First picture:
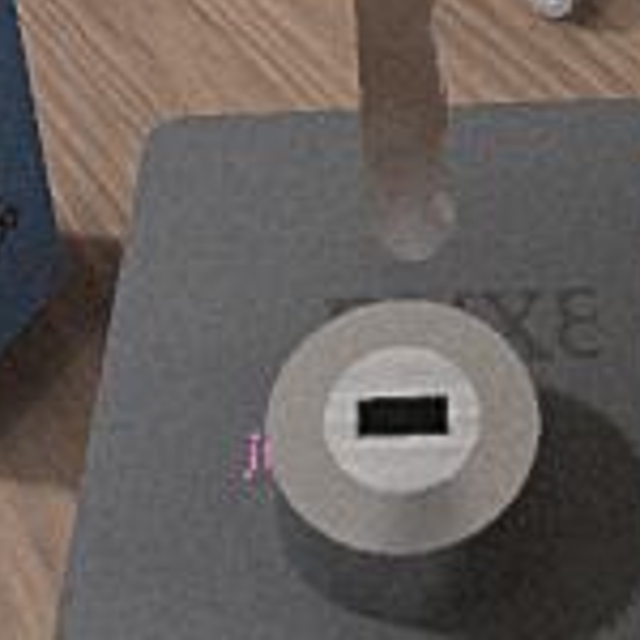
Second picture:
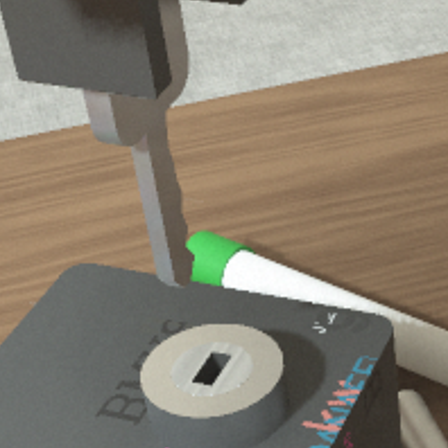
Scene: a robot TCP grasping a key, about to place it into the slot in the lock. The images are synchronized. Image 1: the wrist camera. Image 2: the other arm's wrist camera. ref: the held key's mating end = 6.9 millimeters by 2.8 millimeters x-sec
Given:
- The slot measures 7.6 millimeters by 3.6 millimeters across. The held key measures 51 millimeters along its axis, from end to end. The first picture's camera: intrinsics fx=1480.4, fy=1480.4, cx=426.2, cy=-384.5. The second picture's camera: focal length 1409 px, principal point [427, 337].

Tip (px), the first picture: [412, 245]
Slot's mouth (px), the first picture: [402, 416]
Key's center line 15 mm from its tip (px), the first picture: [406, 104]
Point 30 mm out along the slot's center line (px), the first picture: [389, 146]
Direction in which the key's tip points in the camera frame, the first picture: [0.02, 0.90, 0.44]
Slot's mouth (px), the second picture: [212, 368]
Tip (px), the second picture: [179, 282]
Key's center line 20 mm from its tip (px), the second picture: [157, 172]
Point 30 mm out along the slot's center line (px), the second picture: [182, 212]
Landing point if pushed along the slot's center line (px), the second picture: [194, 359]
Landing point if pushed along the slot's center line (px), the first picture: [417, 375]

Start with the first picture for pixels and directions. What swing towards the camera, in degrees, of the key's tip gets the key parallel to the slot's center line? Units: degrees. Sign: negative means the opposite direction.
0

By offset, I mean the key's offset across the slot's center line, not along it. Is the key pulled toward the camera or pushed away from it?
pushed

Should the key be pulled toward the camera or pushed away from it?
pulled

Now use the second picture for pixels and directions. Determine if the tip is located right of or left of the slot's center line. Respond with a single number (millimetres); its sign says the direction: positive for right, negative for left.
-2.4
